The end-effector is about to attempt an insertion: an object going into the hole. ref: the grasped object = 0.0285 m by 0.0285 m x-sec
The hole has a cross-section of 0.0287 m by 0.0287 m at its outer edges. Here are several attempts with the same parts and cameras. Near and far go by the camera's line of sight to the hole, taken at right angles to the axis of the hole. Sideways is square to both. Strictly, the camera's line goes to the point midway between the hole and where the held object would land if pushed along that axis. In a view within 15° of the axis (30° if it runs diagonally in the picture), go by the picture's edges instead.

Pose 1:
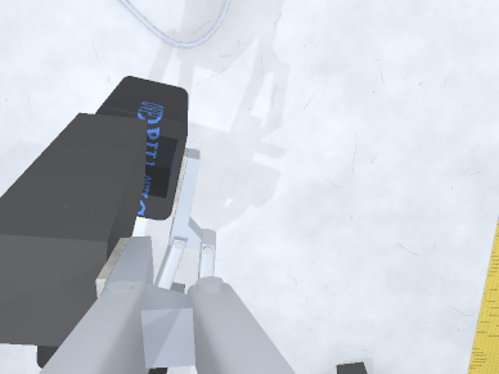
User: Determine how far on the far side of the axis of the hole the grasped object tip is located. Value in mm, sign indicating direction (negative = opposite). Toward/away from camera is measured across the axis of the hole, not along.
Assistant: -3.2
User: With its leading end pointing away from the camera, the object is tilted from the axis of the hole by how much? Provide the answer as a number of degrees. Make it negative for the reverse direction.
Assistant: 0
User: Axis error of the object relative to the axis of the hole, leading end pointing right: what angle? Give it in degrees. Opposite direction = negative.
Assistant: 0
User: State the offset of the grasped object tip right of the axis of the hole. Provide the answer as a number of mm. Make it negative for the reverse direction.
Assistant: -13.2
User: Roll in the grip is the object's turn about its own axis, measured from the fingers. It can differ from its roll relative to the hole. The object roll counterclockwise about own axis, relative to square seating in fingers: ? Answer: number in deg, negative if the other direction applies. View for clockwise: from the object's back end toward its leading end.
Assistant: -8
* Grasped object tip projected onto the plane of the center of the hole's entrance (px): [114, 145]

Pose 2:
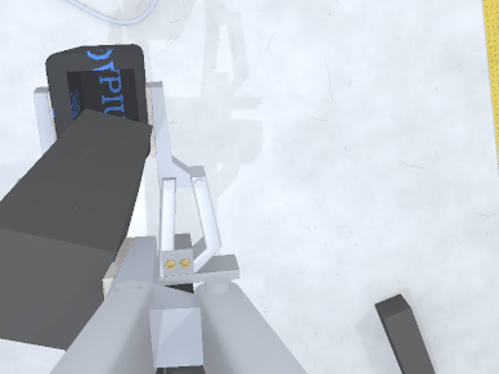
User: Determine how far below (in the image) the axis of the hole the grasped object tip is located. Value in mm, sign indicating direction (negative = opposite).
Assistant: 17.4
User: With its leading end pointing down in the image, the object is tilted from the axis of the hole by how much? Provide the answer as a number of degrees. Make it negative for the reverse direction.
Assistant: -3
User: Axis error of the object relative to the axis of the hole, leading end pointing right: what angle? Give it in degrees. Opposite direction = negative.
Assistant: 5
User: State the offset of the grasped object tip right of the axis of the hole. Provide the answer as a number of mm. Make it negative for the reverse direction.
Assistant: 3.3
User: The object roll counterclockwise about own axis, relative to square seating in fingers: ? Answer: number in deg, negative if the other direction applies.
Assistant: -17
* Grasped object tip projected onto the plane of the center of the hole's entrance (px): [115, 143]

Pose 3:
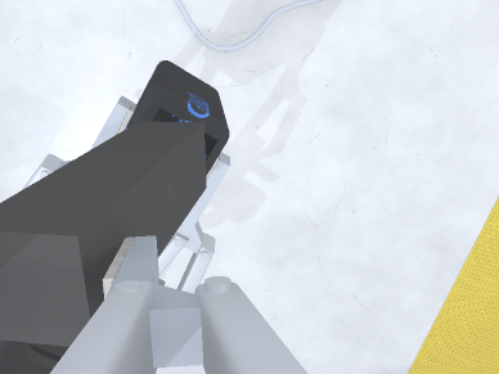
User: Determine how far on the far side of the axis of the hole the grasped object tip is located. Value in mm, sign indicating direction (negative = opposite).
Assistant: 0.0
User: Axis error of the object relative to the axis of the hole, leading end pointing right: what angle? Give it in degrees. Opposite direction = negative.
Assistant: 14
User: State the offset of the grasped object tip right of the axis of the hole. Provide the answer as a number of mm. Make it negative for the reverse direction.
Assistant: 0.1
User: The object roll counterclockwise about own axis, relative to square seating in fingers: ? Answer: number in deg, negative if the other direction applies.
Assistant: 0
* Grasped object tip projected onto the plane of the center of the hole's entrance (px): [173, 152]

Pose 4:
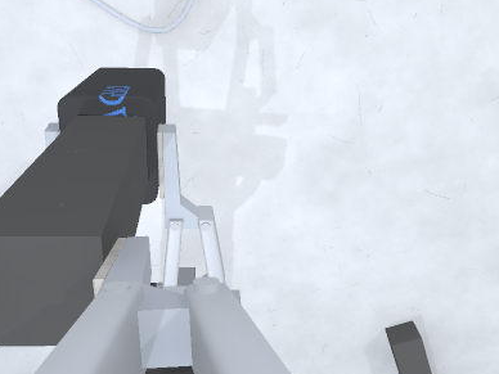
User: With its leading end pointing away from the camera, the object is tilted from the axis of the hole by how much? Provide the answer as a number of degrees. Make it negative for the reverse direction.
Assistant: 0
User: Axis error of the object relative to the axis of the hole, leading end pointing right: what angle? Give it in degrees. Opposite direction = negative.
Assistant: 0
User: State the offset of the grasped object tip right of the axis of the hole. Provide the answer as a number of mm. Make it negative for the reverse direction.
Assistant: 0.0
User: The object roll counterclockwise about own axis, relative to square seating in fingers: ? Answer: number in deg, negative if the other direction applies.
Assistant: -3
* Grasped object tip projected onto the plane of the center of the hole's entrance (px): [114, 148]

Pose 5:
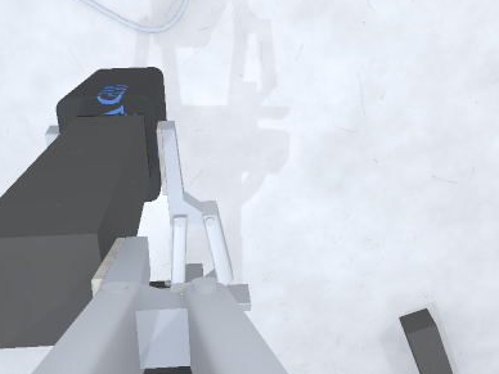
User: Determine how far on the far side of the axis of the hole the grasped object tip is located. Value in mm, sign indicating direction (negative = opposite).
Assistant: 0.0
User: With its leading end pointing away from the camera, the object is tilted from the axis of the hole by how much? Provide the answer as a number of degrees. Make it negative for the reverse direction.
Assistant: 0
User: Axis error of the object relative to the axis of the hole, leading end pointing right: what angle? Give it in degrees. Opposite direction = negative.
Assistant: 0
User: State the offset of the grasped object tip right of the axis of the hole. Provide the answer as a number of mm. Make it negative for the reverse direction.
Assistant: 0.0
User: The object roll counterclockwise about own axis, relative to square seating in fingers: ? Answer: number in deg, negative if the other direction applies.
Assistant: 0
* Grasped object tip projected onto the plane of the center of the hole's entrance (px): [114, 147]

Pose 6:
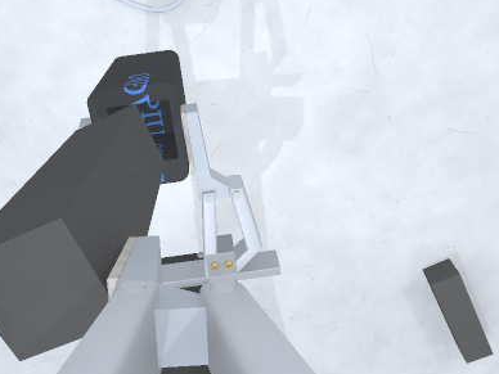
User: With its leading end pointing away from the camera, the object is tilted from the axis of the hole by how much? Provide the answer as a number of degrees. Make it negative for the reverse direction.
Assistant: 2
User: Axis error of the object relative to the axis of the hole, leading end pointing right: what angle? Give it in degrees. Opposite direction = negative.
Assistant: 3
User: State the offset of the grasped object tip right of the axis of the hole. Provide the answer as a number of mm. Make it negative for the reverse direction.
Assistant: -7.8
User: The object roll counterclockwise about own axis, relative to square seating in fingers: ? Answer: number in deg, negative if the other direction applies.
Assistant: 22
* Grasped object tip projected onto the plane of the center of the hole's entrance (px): [126, 132]

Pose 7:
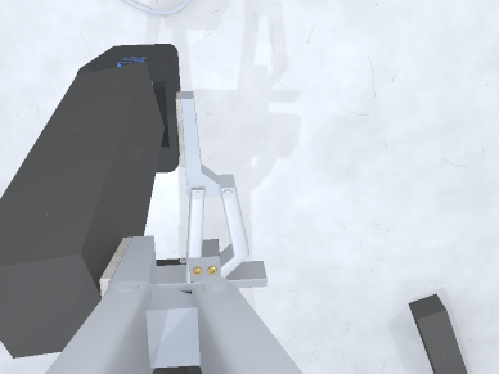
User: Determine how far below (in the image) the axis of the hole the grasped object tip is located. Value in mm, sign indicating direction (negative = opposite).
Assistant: -8.1
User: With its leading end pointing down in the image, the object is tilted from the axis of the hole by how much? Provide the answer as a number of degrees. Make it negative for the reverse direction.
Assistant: -12
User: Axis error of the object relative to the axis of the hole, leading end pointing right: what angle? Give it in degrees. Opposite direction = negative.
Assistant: 3
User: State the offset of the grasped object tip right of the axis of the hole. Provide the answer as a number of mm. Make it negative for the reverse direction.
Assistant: -3.4
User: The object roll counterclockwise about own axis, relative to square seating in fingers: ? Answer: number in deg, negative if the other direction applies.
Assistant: 10
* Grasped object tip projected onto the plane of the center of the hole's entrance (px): [124, 97]
